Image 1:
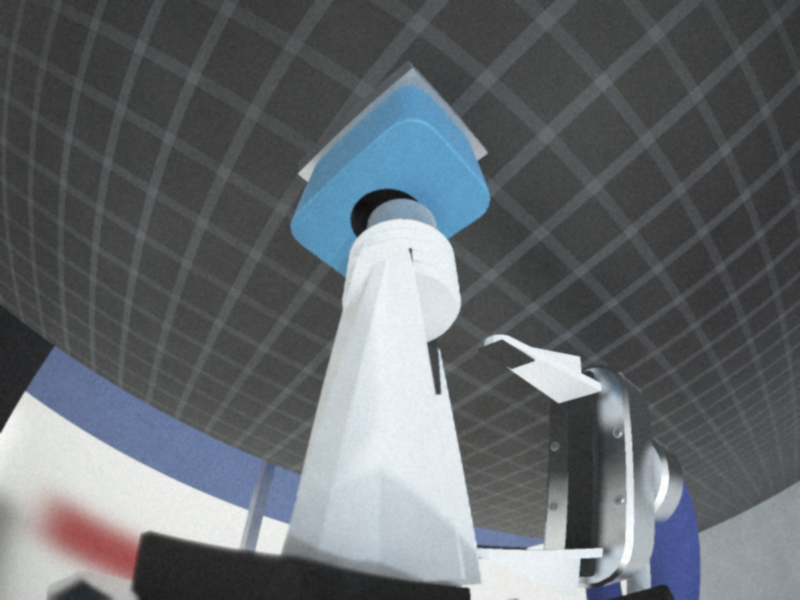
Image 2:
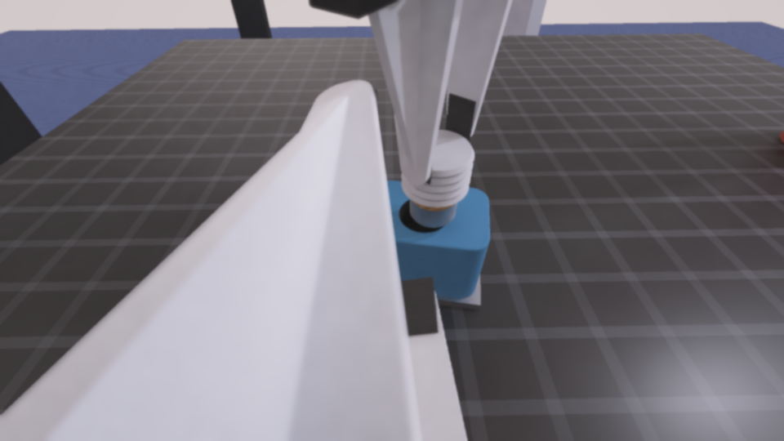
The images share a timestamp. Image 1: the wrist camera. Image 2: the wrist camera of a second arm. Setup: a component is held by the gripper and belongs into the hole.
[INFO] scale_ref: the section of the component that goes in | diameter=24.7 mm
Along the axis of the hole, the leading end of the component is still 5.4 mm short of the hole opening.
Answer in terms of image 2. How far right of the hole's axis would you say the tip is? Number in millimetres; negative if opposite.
4.7
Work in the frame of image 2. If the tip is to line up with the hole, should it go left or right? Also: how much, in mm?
4.7 mm left
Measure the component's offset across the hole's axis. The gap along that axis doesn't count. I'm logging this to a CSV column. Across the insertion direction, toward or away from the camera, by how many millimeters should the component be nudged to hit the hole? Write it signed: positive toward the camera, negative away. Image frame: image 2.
-2.7
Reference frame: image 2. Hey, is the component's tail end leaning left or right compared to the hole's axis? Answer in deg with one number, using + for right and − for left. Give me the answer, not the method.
0
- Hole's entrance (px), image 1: (387, 221)
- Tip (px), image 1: (401, 226)
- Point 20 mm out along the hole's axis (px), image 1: (385, 254)
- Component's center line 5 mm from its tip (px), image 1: (401, 235)
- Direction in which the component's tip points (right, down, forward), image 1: [0.00, -0.73, 0.68]
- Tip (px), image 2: (432, 211)
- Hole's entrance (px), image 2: (423, 213)
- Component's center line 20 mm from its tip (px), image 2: (434, 183)
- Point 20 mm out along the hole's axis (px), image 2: (425, 187)
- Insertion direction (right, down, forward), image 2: [0.02, 0.67, 0.74]
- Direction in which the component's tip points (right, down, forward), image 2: [0.03, 0.67, 0.74]
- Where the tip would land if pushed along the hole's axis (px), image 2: (431, 218)
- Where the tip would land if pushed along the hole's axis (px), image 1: (402, 218)
